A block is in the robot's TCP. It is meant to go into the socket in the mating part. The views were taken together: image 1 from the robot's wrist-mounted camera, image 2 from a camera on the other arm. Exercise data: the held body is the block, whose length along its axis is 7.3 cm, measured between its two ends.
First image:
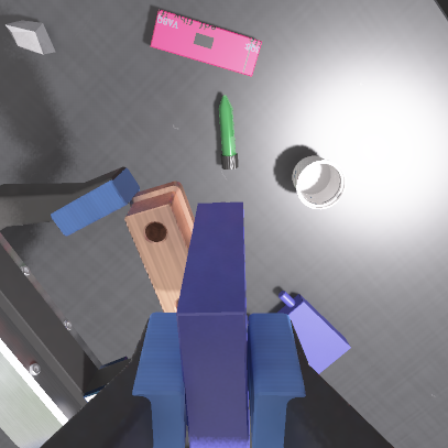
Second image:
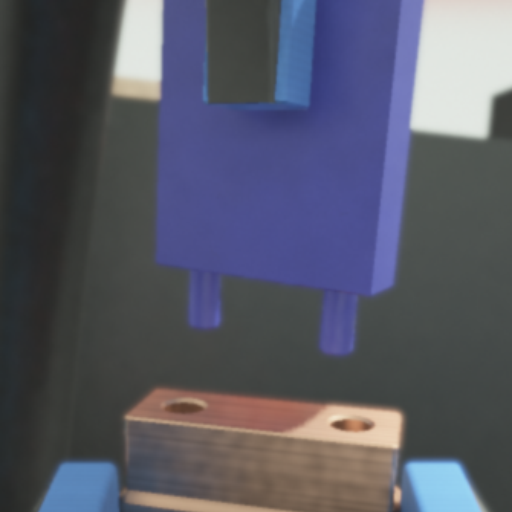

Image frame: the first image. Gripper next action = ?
Roll the block 15 degrees counterclockwise, as seen from its tail end. Move the block 18 mm left and 15 mm away from the camera. Then slide it straight in.

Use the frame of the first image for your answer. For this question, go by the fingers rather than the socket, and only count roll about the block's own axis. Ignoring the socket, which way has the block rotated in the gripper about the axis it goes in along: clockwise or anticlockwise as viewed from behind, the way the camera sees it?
anticlockwise

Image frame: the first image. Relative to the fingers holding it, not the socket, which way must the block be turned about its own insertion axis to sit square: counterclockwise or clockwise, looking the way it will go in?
Clockwise

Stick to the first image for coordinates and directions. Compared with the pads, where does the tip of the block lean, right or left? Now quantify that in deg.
right, 2 degrees
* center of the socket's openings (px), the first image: [170, 271]
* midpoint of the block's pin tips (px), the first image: [225, 253]
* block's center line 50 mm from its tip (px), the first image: [220, 343]
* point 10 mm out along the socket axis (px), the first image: [167, 284]
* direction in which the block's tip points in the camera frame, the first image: [0.03, -0.43, 0.90]
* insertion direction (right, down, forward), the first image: [0.04, -0.40, 0.91]
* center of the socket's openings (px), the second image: [265, 414]
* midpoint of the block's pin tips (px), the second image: [266, 338]
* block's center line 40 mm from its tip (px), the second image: [279, 145]
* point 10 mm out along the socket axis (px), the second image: [267, 362]
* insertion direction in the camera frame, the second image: [-0.03, 0.96, 0.26]
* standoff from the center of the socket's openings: 9 mm
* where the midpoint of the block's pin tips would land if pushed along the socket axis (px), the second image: [265, 377]
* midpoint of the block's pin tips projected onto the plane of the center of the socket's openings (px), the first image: [226, 243]
